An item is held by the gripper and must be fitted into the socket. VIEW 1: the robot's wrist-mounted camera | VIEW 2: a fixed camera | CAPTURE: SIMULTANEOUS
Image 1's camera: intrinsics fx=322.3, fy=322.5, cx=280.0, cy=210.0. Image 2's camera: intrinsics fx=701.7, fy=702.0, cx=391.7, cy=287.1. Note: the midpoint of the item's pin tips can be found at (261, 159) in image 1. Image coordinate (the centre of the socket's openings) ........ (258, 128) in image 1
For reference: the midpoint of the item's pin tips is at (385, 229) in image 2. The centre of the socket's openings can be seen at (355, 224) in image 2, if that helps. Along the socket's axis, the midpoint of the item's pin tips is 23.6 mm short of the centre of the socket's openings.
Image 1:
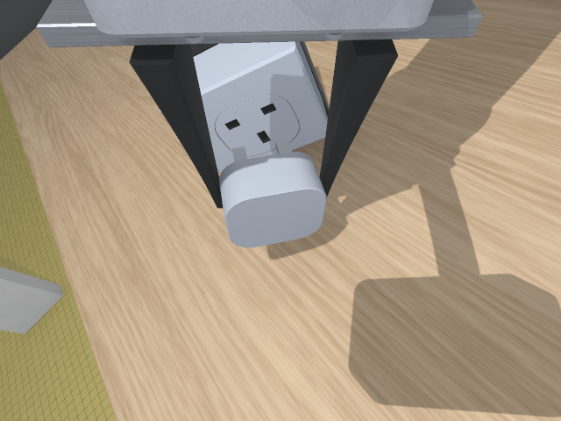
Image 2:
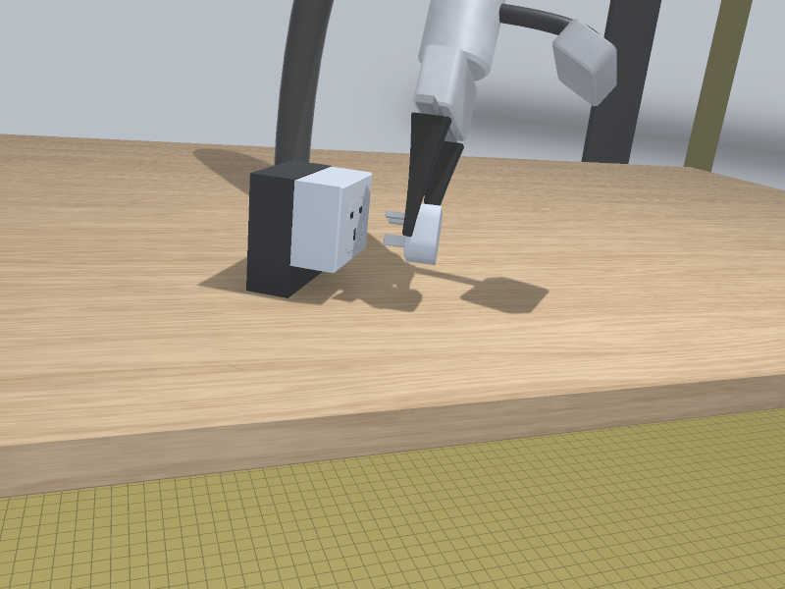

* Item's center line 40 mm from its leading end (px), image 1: (277, 221)
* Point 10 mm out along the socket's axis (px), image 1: (259, 141)
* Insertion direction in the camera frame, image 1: [-0.11, -0.83, 0.54]
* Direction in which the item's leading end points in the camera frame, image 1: [-0.22, -0.79, 0.57]
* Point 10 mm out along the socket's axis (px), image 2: (368, 226)
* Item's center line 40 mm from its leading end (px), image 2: (438, 236)
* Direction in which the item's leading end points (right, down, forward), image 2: [-0.99, -0.13, 0.10]
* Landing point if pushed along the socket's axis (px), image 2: (355, 224)
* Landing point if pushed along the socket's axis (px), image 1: (258, 128)
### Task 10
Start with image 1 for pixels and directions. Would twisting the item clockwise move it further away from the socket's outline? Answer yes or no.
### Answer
Yes
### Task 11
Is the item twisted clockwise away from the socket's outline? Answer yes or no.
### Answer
Yes
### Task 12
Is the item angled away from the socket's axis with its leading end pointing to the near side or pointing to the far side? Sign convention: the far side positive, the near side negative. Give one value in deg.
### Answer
2.5
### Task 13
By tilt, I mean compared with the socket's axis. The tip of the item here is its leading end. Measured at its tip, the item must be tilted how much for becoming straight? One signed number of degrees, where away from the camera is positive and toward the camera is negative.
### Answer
-2.5°
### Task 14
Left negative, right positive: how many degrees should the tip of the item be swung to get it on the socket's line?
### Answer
6.0°
